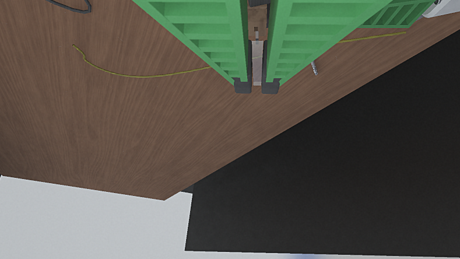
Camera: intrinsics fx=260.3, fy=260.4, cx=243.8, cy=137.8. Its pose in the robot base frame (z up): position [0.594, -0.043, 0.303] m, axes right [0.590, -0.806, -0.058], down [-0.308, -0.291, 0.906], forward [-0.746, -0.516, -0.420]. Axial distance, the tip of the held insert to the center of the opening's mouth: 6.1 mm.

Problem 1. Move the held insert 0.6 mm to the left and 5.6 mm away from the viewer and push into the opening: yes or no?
Yes. It's already straight, so go ahead.

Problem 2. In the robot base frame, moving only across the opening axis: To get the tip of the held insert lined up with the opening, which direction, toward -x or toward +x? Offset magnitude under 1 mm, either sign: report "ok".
-x

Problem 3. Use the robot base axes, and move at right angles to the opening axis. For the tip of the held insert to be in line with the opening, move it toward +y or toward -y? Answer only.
-y

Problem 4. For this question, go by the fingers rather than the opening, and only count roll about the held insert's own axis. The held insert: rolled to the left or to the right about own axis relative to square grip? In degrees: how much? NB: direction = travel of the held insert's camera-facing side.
Hard to tell from this view: somewhere between 10° left and 47° right. I'd look again from closer, or from another side.

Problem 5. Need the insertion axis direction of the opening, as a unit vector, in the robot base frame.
[0.19, 0.17, -0.97]

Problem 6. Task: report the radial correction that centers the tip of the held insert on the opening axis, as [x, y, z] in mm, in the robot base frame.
[-4.7, -2.8, -1.4]

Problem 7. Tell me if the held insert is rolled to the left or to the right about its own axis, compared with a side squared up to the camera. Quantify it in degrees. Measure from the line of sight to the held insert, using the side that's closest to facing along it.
Unclear from this view: probably between 13° left and 45° right. A closer look or another angle would help.
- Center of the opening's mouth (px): (256, 29)
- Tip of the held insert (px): (256, 33)
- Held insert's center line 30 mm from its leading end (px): (257, 82)
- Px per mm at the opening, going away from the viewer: 1.0
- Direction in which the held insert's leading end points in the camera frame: [0.00, -0.98, 0.17]
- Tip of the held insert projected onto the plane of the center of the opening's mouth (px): (257, 23)
